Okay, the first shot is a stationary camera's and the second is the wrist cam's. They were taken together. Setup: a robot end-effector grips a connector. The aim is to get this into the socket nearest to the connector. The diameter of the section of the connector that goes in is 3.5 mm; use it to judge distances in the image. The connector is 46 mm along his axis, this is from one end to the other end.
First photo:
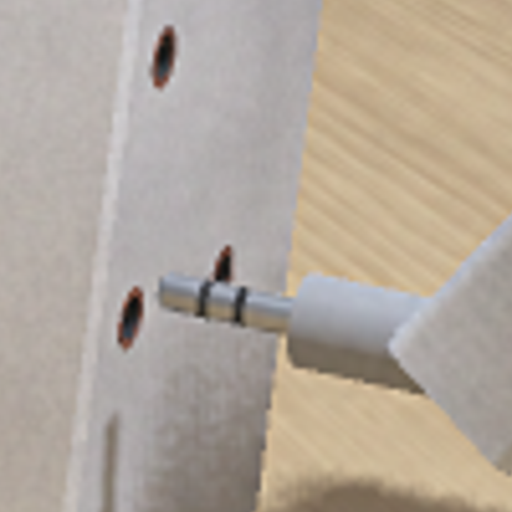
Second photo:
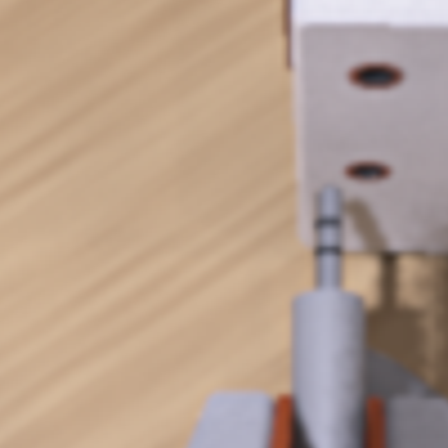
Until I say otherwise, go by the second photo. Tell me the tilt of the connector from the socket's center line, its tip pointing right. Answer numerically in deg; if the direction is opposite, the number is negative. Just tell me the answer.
-1.2
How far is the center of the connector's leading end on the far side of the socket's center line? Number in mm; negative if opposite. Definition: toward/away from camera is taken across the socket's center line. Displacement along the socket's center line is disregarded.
-4.5
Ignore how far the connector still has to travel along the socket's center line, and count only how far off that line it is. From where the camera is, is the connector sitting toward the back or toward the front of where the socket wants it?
front
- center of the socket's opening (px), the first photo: [130, 318]
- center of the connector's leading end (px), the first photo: [161, 289]
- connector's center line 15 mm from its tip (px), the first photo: [313, 322]
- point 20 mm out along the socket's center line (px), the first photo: [328, 363]
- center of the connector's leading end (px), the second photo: [329, 189]
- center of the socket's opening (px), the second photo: [367, 171]
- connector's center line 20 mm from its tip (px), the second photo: [328, 349]
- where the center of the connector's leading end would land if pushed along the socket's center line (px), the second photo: [329, 155]
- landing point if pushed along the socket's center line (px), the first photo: [118, 279]
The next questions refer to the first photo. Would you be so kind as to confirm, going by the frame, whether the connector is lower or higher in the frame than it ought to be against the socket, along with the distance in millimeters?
Higher, 3.2 mm
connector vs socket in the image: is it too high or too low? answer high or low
high
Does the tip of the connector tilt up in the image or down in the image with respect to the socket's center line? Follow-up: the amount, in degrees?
0.4 deg down
